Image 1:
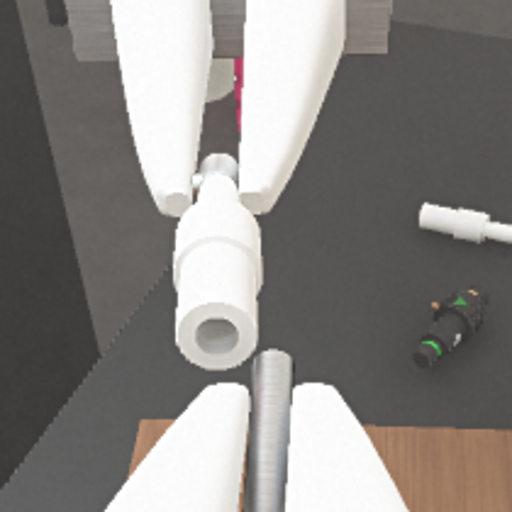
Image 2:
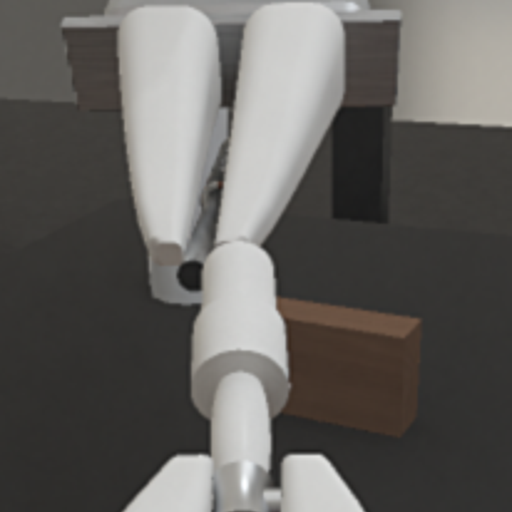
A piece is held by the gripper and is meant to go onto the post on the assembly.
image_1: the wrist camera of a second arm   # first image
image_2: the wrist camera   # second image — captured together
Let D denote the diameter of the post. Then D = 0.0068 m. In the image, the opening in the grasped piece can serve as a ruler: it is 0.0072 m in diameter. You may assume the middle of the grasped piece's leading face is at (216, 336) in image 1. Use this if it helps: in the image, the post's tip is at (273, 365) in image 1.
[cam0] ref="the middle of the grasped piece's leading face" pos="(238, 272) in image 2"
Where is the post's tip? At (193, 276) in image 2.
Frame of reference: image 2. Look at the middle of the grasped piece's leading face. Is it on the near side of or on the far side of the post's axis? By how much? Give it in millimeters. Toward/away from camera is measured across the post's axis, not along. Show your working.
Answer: Image 2: leading end at (238, 272), post at (193, 276)
Image 1: leading end at (216, 336), post at (273, 365)
Let g be the gap along the axis, d the offset away from image 2's camera, and s the offset to the right in image 2
s ≈ 8.1 mm
In image 2 it looks -3.8 mm out along the axis: 0.37 g + 0.93 d - 0.05 s = -3.8
In image 1 it looks 4.1 mm out along the axis: 0.7 g - 0.65 d - 0.29 s = 4.1
Solving: g = 4.3 mm, d = -5.3 mm
=> Near side, 5.3 mm
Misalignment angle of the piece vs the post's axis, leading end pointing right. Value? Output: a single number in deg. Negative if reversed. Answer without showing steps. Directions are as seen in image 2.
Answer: -8
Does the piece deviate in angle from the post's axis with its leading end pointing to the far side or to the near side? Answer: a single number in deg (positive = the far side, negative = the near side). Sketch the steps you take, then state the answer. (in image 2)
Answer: Leading end at (238, 272)
50 mm back along its center line: (240, 442)
If it were straight, that would be at (208, 391)
The difference has a component of 43.0 px to the far side
At about 5.75 px/mm, that's 43.0 / 5.75 = 7.5 mm
Its tail end leans asin(7.5 / 50) = 9° that way, so its leading end points to the near side
=> -9
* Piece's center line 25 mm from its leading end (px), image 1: (218, 265)
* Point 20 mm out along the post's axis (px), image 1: (278, 285)
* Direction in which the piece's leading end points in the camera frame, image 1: [0.06, 0.59, -0.80]
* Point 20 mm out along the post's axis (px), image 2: (179, 315)
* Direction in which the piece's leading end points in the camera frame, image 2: [-0.03, -0.69, 0.73]
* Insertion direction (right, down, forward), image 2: [0.06, -0.54, 0.84]
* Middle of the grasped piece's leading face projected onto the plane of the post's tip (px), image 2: (240, 264)
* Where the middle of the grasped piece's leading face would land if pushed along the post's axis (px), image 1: (214, 354)
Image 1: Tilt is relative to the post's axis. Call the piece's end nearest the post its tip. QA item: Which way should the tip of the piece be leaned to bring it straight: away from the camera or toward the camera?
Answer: The tip should be leaned 11° away from the camera.
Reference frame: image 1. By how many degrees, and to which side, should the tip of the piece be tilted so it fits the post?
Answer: 4° to the left
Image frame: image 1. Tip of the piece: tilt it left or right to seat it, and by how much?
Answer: Left by 4°
